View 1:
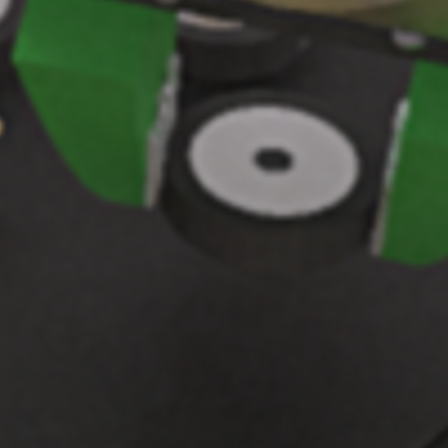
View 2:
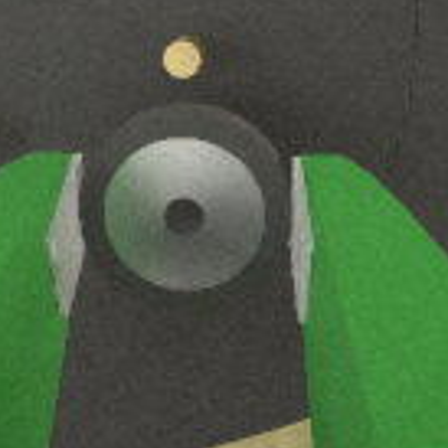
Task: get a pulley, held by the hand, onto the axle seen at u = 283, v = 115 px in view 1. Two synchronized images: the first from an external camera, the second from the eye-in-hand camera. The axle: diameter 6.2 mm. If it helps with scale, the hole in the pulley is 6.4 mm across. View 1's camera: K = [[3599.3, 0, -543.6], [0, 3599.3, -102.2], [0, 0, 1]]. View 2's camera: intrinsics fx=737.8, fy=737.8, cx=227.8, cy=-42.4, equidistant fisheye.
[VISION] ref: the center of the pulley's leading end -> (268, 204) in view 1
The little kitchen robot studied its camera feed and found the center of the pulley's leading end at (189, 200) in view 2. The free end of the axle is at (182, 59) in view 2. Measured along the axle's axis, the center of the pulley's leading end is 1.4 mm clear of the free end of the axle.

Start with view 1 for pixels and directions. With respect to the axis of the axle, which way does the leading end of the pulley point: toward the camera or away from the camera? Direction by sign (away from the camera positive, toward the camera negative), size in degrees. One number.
0

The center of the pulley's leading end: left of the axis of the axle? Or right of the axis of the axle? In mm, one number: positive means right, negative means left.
0

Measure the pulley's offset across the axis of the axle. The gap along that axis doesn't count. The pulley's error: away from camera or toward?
Toward the camera.

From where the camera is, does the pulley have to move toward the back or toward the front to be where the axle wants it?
back

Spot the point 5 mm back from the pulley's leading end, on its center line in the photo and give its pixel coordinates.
(271, 180)

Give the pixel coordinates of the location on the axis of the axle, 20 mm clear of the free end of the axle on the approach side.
(298, 20)

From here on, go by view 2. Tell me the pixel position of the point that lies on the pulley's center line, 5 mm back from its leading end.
(186, 209)

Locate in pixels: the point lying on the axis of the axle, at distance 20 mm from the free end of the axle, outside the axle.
(171, 71)

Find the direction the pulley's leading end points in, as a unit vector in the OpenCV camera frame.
[0.04, 0.05, 1.00]

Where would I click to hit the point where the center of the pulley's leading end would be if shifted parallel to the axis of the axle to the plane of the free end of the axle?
(189, 198)

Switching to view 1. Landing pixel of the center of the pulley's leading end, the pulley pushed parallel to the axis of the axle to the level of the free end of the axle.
(267, 211)

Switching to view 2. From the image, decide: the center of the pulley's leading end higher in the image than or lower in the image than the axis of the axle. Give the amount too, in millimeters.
lower, 24 mm

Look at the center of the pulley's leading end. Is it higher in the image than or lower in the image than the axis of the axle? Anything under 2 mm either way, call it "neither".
lower
